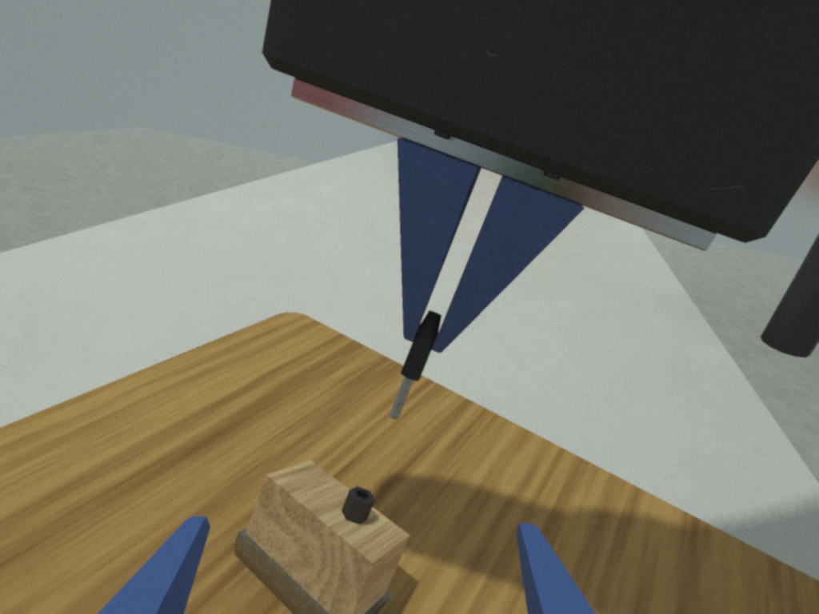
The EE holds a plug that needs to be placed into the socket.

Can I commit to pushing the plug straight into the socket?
Yes. It's lined up and straight, so guide it straight in.
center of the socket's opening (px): (362, 494)
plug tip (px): (393, 417)
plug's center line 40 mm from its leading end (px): (430, 324)
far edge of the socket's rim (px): (363, 491)
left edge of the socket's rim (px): (356, 492)
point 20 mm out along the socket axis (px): (379, 450)
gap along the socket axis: 34.5 mm
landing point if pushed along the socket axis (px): (362, 494)
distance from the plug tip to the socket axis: 0.2 mm
